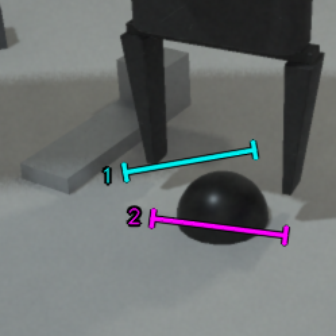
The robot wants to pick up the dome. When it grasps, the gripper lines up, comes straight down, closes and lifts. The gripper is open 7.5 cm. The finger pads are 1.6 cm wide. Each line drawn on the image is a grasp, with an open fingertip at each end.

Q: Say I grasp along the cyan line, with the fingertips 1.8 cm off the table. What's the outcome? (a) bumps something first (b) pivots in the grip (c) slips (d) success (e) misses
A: e
